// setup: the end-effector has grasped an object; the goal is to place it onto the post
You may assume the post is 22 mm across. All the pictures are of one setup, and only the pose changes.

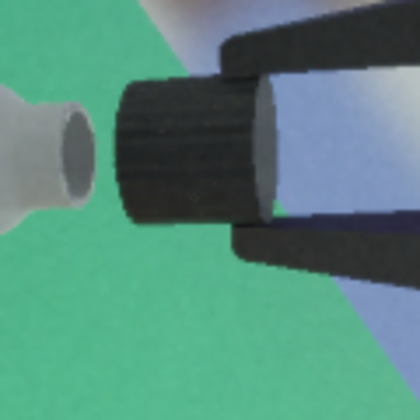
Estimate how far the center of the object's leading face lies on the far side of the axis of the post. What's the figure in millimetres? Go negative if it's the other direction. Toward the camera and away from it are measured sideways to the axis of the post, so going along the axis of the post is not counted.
0

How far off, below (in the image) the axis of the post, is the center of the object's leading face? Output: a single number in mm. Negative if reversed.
0

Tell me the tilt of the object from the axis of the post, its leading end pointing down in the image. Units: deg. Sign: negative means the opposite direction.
0
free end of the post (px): (79, 155)

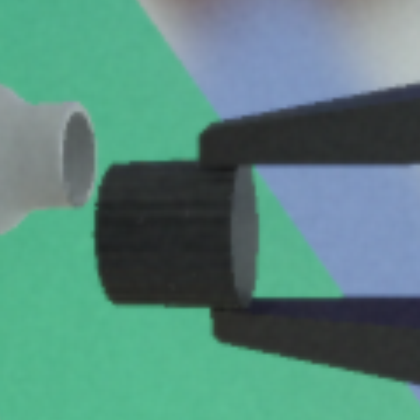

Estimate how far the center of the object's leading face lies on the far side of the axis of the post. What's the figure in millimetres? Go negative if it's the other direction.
-1

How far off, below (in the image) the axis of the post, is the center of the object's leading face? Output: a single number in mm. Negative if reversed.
16

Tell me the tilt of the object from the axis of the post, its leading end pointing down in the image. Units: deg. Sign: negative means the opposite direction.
0
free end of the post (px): (79, 155)

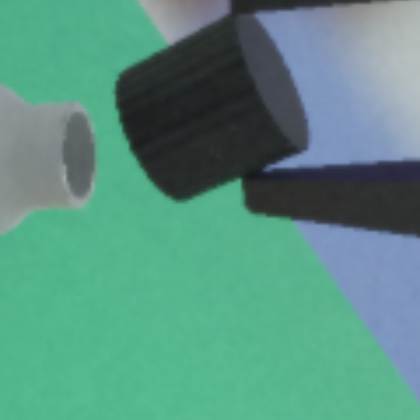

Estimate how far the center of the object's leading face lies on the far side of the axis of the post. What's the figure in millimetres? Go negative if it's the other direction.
1

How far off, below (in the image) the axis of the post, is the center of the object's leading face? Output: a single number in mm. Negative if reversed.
-3

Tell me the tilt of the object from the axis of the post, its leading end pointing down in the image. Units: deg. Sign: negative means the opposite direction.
21
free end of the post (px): (79, 155)

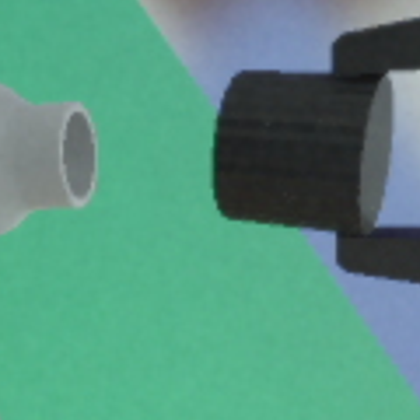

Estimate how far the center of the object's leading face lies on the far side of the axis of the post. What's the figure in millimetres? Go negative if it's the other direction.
3

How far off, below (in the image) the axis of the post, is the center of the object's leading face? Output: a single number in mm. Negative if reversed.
-1

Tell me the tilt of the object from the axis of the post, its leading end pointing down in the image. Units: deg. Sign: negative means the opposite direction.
-7
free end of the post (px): (79, 155)

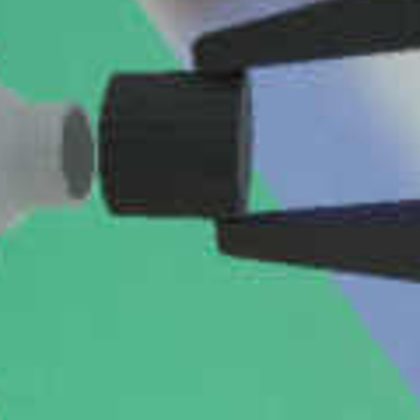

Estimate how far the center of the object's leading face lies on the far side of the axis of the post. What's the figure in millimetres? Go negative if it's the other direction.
-1

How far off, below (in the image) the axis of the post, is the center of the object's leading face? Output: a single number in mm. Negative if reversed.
-2

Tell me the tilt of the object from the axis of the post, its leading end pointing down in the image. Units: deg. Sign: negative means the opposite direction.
-3
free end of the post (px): (79, 155)

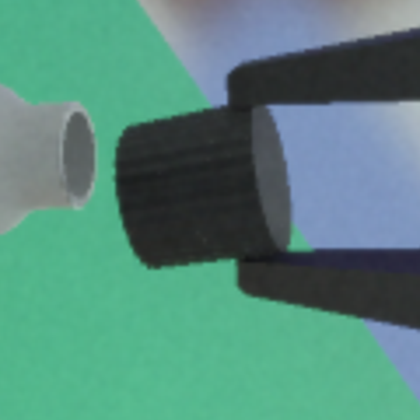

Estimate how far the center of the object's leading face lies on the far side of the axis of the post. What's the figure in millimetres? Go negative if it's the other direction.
-2

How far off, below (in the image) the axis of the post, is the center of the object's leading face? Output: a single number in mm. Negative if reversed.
9

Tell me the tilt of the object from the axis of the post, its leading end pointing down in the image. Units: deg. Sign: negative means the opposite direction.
8
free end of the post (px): (79, 155)

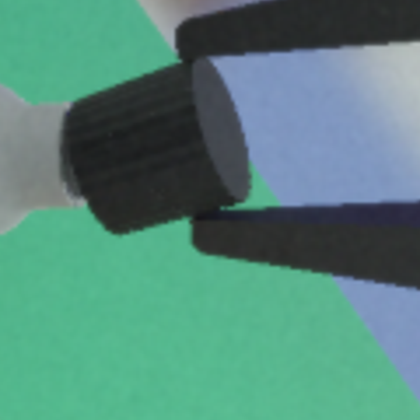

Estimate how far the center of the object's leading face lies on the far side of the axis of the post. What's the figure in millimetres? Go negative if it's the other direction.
-3

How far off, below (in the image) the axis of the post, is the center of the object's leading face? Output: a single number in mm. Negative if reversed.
2

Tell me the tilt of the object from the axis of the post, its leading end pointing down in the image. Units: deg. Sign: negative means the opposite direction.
15
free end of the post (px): (79, 155)

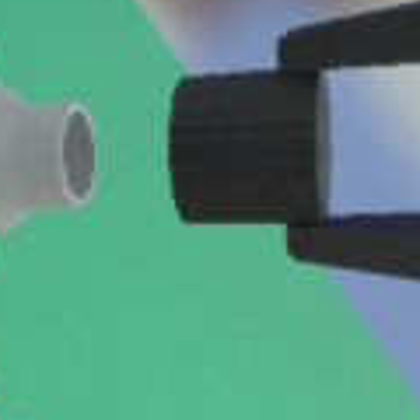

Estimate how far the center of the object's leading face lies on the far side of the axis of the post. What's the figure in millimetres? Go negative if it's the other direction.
0

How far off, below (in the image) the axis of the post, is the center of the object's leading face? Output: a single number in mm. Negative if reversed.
0

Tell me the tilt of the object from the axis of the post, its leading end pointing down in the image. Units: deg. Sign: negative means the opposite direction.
0
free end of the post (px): (79, 155)
